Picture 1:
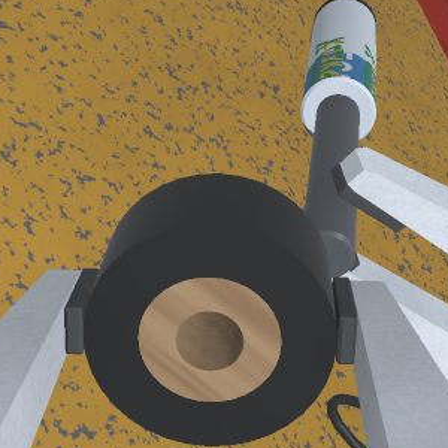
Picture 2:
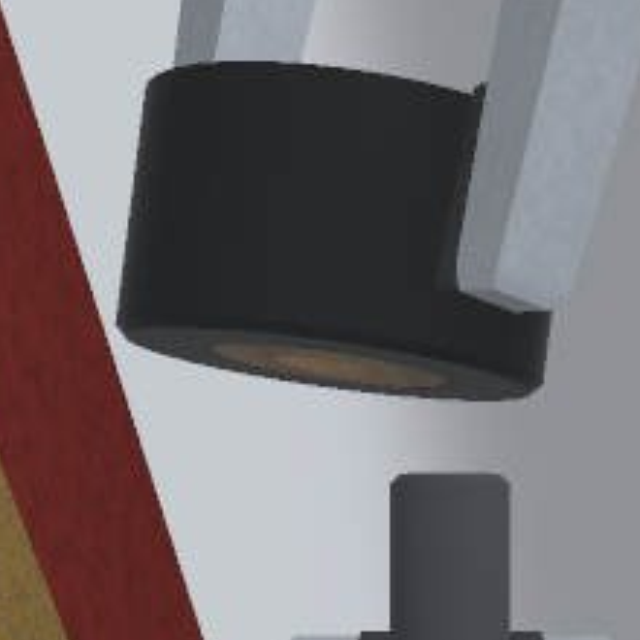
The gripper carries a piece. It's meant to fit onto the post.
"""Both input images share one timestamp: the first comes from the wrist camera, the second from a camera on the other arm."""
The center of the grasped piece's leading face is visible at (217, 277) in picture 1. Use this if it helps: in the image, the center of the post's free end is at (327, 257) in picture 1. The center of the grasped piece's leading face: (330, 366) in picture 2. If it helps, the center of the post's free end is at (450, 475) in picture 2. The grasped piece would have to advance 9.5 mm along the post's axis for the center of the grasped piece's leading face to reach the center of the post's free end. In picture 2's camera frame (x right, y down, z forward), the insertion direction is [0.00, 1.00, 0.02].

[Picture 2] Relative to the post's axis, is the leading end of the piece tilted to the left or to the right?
Left

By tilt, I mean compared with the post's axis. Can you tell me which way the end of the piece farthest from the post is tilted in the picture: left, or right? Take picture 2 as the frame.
Right

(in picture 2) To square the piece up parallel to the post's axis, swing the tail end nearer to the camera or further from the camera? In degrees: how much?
0°

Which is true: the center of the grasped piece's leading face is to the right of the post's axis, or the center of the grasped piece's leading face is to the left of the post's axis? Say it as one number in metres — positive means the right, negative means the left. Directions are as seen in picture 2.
-0.0092

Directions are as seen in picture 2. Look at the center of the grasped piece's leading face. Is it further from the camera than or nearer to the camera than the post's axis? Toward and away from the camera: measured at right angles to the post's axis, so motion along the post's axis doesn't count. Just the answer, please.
Further
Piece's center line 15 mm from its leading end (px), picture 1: (211, 325)
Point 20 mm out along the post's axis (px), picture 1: (321, 329)
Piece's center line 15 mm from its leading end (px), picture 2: (353, 180)
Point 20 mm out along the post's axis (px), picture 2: (450, 203)
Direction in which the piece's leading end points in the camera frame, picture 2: [-0.13, 0.99, 0.01]
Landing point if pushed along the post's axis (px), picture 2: (330, 485)
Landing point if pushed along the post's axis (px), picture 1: (225, 245)
